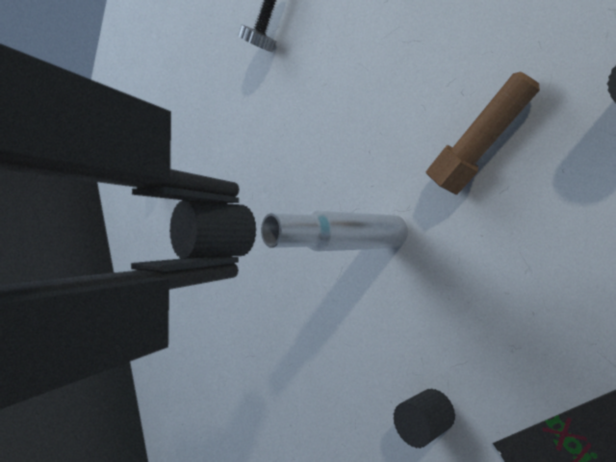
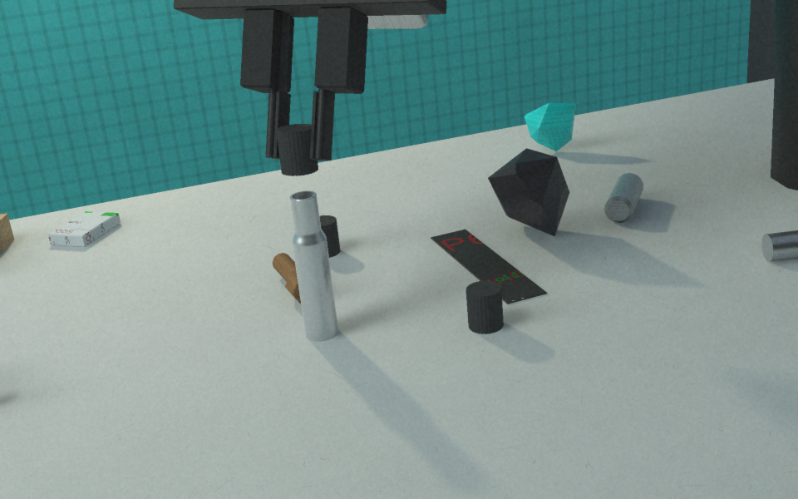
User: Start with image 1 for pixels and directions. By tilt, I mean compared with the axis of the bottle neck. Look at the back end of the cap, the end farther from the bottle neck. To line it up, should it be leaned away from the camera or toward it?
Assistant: Away
